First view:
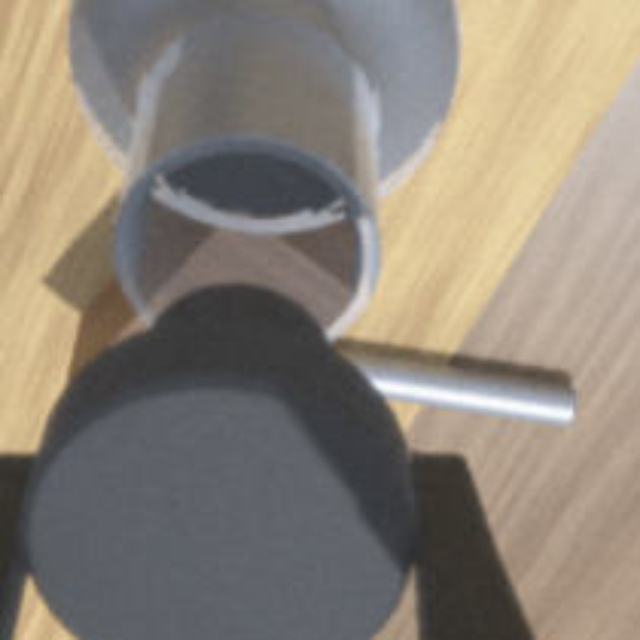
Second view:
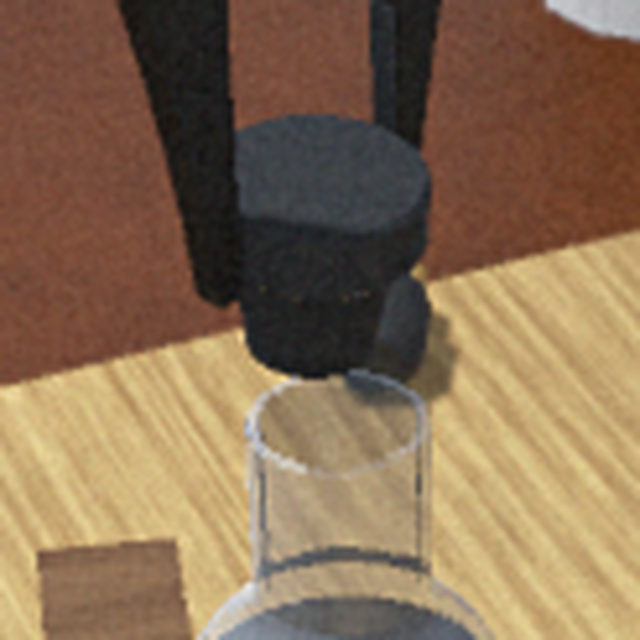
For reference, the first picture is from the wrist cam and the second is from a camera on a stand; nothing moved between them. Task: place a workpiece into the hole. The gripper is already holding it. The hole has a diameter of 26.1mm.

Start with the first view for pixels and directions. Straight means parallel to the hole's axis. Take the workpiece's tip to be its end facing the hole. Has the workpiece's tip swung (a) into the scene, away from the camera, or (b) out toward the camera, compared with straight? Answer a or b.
a

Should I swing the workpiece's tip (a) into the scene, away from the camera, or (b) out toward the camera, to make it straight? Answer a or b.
b

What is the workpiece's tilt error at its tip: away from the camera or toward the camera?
The tip is off by 5° away from the camera.

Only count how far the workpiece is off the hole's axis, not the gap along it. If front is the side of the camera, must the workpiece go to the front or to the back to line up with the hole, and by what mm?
To the front, 6.1 mm.

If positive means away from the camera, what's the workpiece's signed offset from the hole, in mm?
+6.1 mm
